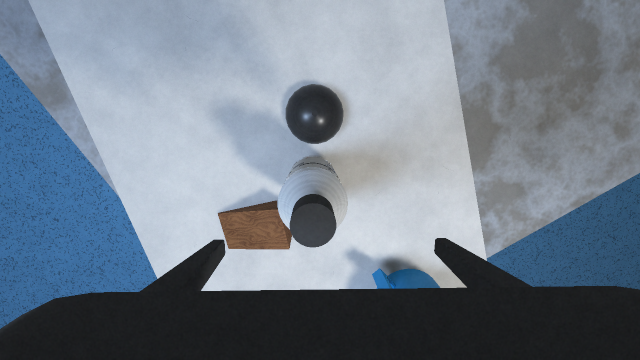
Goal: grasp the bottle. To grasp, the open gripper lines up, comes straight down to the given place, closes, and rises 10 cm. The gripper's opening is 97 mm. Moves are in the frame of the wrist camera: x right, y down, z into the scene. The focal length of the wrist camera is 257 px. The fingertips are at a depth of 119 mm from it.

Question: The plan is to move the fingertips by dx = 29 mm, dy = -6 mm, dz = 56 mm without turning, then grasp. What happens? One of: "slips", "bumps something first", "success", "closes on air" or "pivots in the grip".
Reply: bumps something first

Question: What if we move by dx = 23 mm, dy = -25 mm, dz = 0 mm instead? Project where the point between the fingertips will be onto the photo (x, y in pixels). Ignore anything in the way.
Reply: (380, 192)

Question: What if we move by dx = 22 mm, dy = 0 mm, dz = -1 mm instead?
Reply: (379, 247)
